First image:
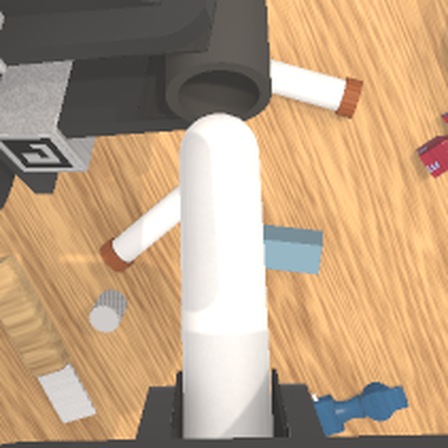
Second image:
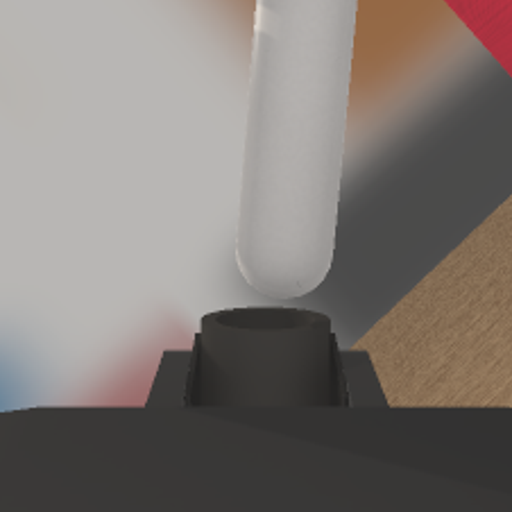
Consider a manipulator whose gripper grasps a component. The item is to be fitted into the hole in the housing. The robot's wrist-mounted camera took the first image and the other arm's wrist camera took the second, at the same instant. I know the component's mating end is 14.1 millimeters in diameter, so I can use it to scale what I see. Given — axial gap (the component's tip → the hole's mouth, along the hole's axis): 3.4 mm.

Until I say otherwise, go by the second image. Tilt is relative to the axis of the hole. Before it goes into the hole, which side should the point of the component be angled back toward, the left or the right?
It should be angled back toward the right.
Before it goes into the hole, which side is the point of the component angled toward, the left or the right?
It's angled toward the left.
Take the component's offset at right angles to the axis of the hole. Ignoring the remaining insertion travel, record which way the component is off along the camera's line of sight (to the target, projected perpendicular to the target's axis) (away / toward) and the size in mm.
Toward, 0.7 mm
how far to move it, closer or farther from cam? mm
farther, 0.7 mm
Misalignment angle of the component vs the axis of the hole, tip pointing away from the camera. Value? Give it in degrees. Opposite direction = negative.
1
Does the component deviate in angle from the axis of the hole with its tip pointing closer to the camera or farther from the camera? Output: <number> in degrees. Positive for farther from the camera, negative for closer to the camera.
1
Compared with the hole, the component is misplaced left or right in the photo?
Right
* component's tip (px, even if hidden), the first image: (218, 119)
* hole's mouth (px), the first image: (218, 95)
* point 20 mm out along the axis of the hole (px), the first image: (221, 194)
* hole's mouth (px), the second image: (265, 319)
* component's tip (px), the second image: (280, 296)
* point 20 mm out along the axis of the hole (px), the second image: (265, 182)
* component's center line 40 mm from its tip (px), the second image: (305, 17)
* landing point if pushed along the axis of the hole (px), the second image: (280, 320)
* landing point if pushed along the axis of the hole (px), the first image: (217, 103)
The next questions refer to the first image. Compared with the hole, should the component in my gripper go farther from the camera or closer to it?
It should go closer to the camera.
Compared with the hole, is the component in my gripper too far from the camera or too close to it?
It's too far from the camera.
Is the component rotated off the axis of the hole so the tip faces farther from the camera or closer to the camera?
closer
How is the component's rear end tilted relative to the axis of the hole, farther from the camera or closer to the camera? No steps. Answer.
farther
